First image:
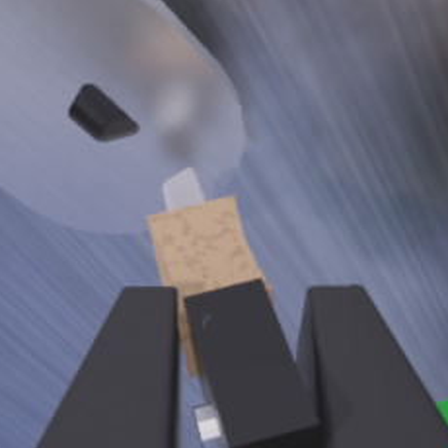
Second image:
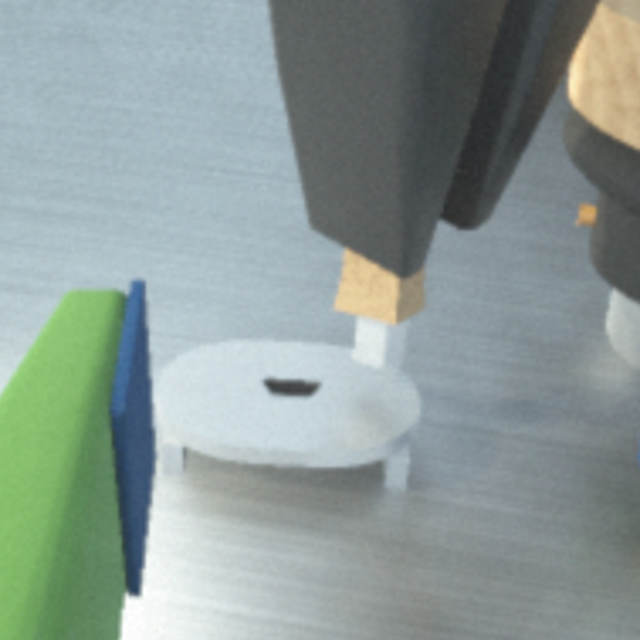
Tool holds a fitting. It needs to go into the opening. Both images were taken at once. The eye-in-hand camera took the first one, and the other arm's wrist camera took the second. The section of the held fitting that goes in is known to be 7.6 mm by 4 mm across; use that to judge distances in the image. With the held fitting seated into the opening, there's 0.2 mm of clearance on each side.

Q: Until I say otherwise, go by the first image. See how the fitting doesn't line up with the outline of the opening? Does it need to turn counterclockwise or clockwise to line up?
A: counterclockwise

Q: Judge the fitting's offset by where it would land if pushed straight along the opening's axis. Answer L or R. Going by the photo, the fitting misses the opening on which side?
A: R

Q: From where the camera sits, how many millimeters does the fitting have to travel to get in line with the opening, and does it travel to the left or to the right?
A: 8.6 mm, to the left

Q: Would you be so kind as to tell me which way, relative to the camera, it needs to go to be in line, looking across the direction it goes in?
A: Toward the camera

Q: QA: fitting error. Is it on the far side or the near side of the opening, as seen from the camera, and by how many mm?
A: Far side, 8.2 mm

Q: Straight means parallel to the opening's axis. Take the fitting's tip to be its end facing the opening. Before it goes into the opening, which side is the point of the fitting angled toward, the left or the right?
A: It's angled toward the left.

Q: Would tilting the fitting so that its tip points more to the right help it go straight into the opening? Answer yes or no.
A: yes

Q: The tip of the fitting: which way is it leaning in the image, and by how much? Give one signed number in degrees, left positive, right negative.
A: 8°

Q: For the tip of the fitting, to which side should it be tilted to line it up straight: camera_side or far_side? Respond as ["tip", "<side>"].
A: ["tip", "camera_side"]
